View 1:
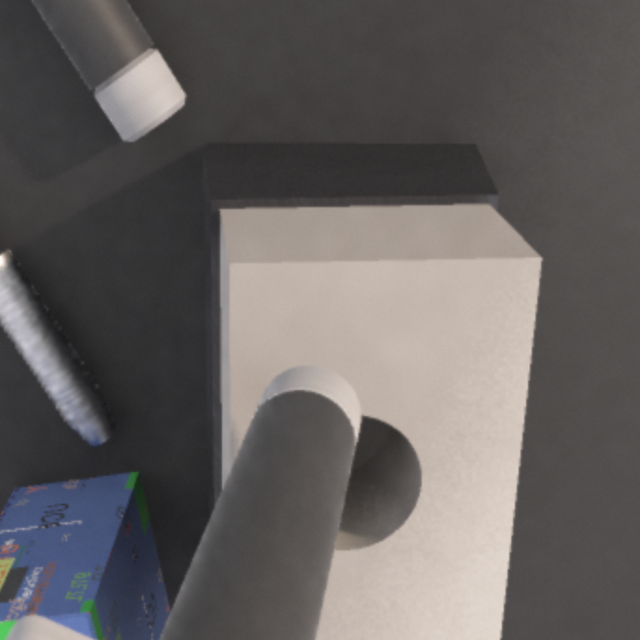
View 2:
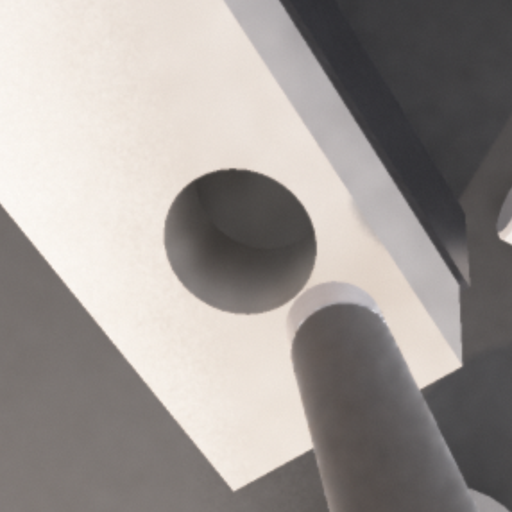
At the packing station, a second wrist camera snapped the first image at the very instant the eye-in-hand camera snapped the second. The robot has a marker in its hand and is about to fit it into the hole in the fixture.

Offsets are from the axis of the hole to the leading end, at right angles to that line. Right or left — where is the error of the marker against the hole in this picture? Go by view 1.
Left
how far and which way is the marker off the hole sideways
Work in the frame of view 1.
2.2 mm left
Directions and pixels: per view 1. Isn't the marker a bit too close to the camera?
Yes
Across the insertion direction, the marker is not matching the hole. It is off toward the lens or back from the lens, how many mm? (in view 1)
Toward the lens, 15.5 mm.
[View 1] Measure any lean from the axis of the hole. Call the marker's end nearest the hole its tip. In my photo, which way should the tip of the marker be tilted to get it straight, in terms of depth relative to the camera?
Toward the camera
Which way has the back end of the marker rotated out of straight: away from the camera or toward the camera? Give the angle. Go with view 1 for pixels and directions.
Toward the camera, 4.5°
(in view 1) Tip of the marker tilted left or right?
Right
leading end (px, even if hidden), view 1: [310, 412]
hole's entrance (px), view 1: [348, 484]
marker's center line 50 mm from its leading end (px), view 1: [256, 584]
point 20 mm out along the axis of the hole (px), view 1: [367, 547]
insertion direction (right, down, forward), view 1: [-0.04, -0.49, 0.87]
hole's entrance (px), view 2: [240, 243]
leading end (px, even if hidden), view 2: [333, 327]
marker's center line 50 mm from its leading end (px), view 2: [390, 480]
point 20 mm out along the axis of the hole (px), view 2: [219, 299]
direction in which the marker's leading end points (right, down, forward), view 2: [-0.22, -0.44, 0.87]
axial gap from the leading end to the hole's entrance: 8.6 mm
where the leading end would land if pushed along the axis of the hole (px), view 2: [338, 303]
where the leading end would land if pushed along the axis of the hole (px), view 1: [304, 390]
